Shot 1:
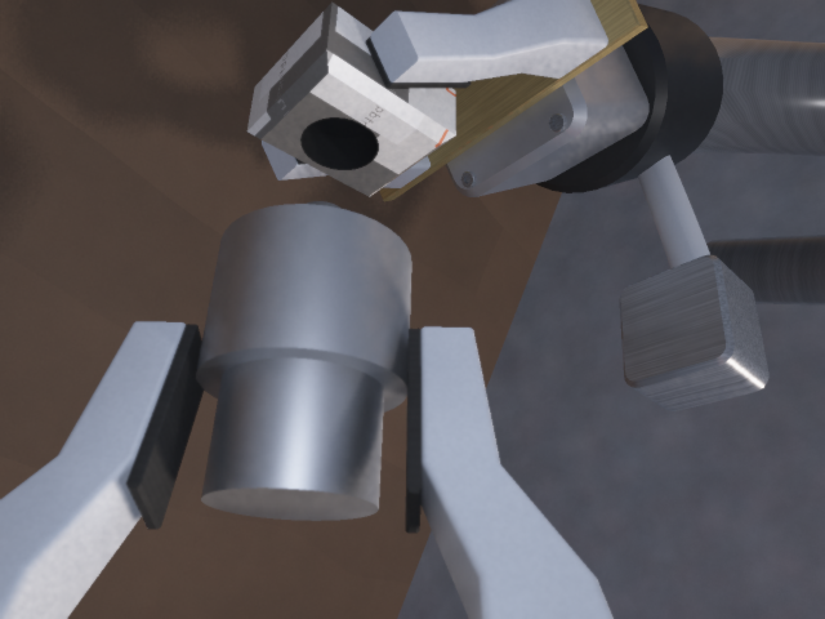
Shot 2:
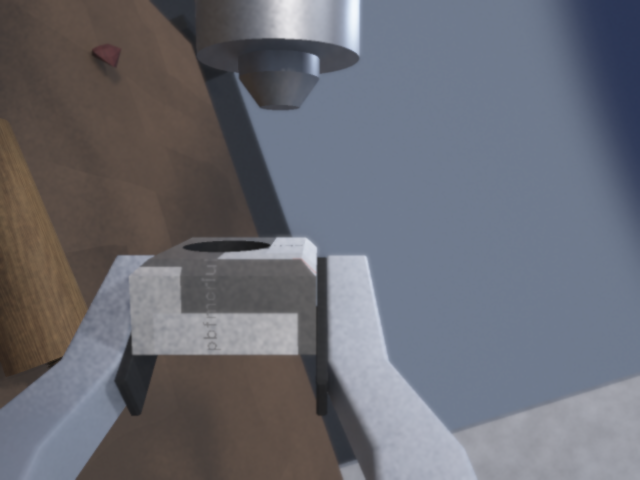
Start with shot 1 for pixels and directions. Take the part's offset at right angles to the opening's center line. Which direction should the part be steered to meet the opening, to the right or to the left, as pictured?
It should be steered to the right.

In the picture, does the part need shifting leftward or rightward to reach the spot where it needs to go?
It needs shifting rightward.

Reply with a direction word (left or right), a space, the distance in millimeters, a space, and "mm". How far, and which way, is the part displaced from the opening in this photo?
left 2.3 mm

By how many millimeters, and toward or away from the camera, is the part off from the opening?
13.4 mm toward the camera.
